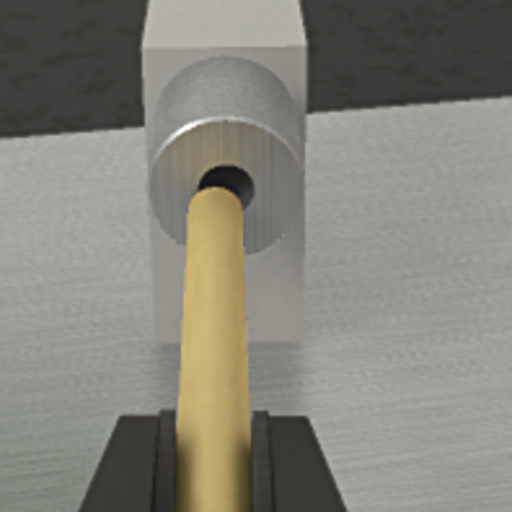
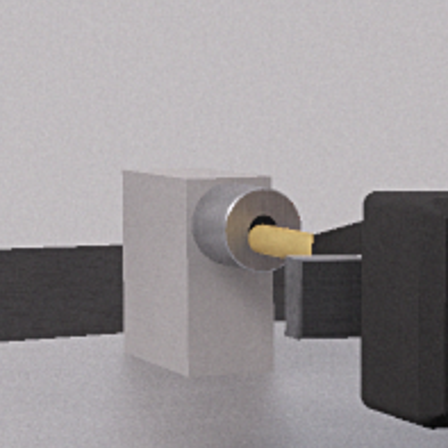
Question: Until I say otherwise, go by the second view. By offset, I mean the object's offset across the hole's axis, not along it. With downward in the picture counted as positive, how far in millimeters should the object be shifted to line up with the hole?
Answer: -2.1 mm

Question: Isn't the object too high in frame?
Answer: No

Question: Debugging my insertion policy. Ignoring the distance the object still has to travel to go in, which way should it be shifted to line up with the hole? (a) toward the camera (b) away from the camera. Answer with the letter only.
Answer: b

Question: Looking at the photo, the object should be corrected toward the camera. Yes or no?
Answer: No

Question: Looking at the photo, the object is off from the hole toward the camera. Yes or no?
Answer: Yes
